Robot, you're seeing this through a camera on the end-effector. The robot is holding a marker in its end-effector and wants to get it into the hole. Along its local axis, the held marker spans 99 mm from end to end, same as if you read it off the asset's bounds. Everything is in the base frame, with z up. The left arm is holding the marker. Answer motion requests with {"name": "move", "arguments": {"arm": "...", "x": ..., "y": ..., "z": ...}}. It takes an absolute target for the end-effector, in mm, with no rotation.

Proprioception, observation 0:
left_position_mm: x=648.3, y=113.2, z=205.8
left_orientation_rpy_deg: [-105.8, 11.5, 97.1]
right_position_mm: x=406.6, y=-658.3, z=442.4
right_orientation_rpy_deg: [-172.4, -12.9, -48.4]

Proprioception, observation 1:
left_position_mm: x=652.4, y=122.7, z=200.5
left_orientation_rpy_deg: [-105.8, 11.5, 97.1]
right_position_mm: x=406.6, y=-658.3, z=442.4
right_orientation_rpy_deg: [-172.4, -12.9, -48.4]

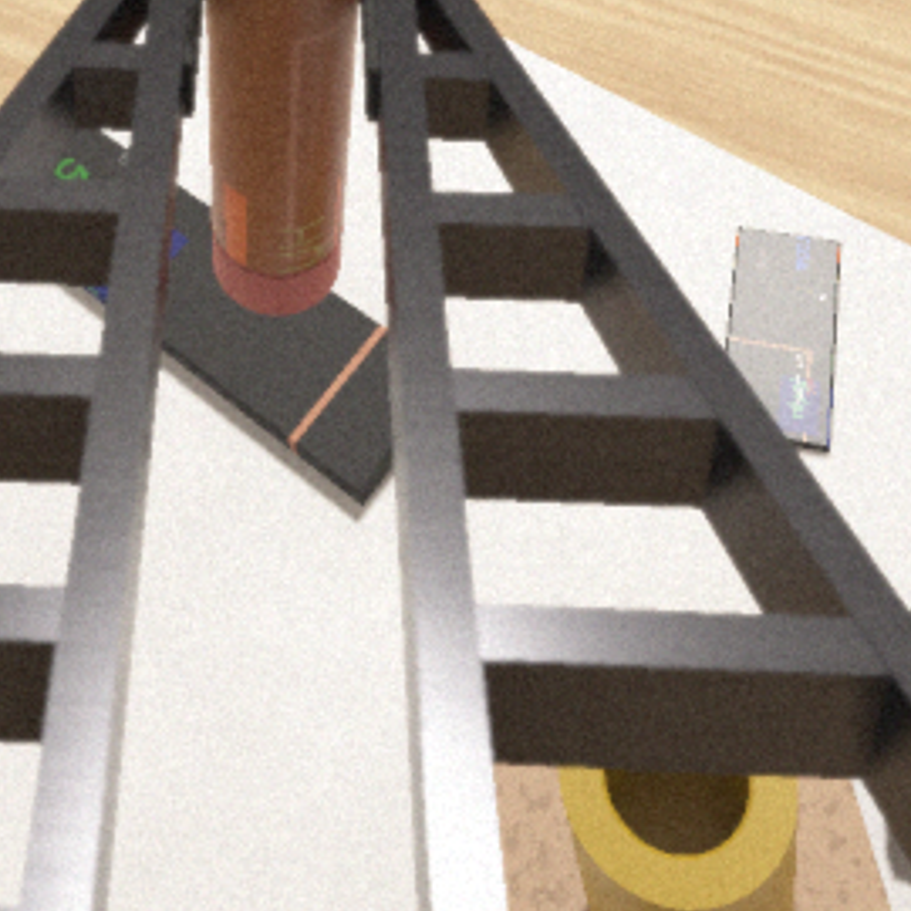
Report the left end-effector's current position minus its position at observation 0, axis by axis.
x=4.1, y=9.5, z=-5.3

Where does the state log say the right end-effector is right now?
x=406.6, y=-658.3, z=442.4
